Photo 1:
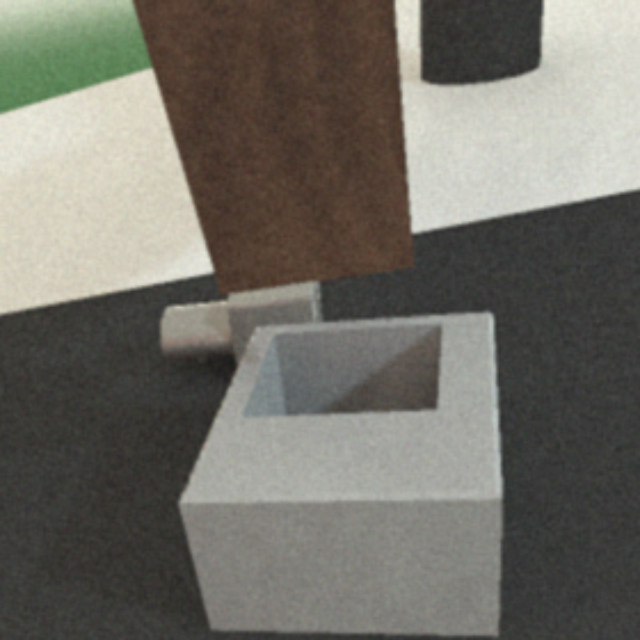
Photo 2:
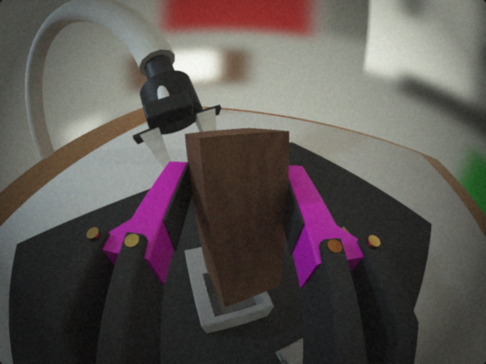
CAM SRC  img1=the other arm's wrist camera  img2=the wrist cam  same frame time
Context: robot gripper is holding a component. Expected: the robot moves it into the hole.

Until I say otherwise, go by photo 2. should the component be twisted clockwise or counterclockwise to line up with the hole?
clockwise

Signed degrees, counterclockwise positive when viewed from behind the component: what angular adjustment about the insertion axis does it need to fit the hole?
-6

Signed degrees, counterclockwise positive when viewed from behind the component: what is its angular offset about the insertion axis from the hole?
+6

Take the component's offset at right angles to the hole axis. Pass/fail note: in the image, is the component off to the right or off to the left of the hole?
Off to the right

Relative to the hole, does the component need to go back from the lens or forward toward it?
Back from the lens, 3 mm.

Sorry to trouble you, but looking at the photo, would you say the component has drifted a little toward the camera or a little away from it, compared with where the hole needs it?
toward

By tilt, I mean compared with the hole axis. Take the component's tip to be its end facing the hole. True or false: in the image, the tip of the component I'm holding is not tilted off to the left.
True

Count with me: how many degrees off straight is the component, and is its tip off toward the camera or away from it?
16 degrees, toward the camera.

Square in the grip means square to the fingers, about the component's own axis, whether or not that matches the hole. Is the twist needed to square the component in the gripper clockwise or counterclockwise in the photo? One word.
clockwise
